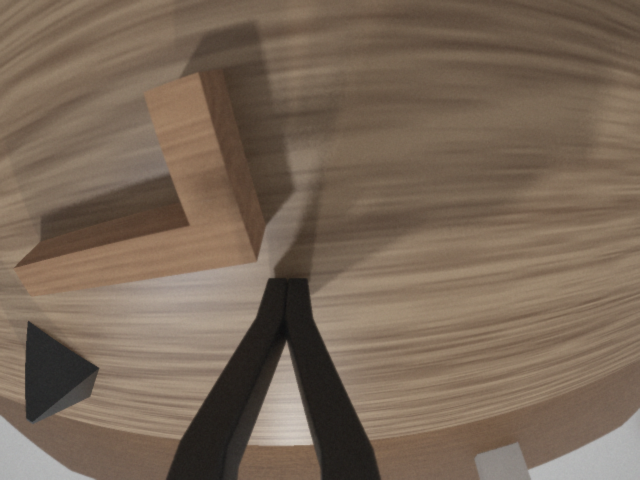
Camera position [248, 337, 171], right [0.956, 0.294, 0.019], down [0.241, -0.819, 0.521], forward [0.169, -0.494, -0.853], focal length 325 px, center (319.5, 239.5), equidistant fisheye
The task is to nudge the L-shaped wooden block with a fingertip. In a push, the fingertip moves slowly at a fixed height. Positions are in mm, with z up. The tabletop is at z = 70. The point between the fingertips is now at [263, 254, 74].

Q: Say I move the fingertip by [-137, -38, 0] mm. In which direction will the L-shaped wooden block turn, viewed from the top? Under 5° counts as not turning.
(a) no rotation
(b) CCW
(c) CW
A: a

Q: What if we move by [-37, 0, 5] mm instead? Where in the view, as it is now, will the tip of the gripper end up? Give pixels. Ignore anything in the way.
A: [193, 278]
